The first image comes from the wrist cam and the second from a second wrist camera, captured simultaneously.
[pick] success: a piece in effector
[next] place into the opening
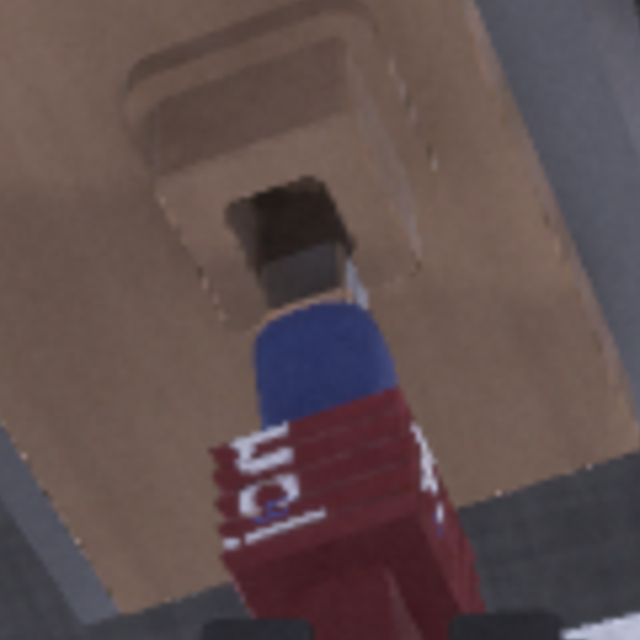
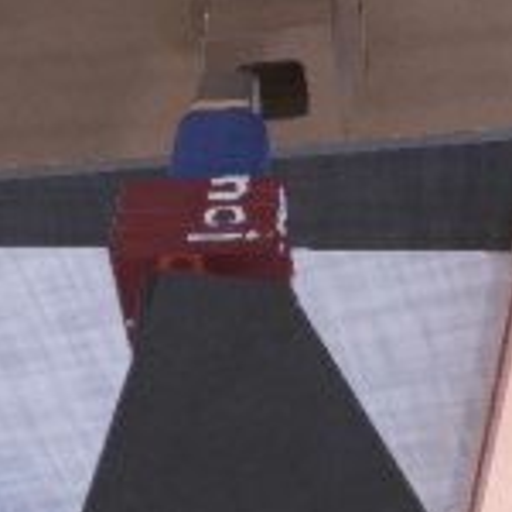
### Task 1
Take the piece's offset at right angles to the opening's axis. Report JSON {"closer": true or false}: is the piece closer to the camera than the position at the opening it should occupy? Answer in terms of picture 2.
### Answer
{"closer": false}
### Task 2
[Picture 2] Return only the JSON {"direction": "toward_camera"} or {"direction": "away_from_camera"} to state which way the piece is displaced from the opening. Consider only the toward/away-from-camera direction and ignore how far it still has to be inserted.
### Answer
{"direction": "away_from_camera"}
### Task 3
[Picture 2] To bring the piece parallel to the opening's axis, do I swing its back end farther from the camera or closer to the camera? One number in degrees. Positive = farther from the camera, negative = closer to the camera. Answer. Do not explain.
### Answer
-3
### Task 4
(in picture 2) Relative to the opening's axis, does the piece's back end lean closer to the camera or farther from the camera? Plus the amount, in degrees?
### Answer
3 degrees farther
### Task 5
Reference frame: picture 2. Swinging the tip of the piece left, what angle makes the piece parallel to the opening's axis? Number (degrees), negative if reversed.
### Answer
-1
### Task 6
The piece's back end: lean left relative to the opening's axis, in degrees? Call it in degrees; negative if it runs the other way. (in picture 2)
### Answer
-1
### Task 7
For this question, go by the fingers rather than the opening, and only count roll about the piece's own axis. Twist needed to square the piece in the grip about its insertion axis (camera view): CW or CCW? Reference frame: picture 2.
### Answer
CW
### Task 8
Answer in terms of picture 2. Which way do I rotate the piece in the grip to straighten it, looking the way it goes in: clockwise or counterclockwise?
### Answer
clockwise
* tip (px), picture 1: (313, 285)
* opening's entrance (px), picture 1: (289, 230)
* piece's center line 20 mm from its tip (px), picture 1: (340, 468)
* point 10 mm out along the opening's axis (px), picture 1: (295, 320)
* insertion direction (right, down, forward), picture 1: [-0.07, -0.70, 0.71]
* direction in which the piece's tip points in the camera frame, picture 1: [-0.11, -0.68, 0.72]
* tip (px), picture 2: (230, 95)
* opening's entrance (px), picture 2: (274, 91)
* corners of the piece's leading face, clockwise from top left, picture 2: (198, 72), (256, 68), (263, 117), (206, 121)
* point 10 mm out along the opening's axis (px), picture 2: (266, 141)
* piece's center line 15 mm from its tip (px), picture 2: (217, 177)
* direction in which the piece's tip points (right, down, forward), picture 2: [0.10, -0.66, 0.75]
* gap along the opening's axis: 0 mm
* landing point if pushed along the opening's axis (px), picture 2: (231, 94)
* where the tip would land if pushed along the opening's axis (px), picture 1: (313, 282)
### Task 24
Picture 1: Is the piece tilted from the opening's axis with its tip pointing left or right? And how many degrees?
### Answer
3 degrees left
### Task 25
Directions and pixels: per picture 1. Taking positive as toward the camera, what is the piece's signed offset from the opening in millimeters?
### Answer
-5 mm
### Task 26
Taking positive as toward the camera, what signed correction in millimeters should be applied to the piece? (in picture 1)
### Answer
+5 mm
